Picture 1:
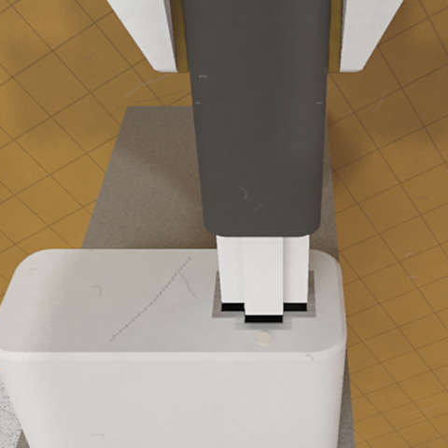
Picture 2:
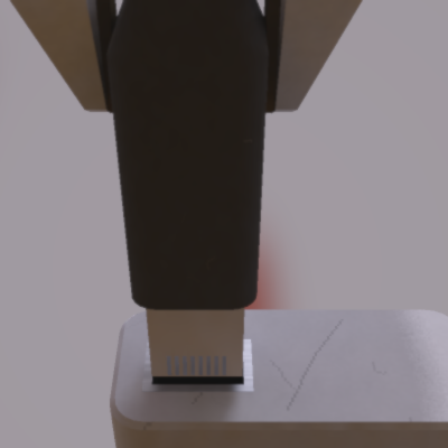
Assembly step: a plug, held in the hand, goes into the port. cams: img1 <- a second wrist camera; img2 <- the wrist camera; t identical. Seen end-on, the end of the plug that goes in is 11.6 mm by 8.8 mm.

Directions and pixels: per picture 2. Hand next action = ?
It's lined up and straight, so slide it straight in.

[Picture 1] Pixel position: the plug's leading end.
(265, 286)

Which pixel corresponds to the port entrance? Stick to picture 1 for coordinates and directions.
(264, 293)

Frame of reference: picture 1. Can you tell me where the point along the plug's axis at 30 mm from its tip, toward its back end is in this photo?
(260, 98)

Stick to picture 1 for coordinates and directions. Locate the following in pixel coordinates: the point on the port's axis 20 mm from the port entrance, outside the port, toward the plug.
(261, 179)

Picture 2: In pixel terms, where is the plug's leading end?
(197, 358)

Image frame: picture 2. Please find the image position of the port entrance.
(198, 364)

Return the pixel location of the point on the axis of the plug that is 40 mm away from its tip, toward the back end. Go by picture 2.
(190, 72)

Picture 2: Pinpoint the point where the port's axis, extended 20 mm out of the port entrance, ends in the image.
(195, 246)

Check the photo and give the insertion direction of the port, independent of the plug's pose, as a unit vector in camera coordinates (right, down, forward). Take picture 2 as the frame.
[0.00, 0.76, 0.65]

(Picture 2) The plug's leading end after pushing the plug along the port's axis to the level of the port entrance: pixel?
(197, 365)

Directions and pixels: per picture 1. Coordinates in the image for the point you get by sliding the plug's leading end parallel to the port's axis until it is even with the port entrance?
(265, 293)
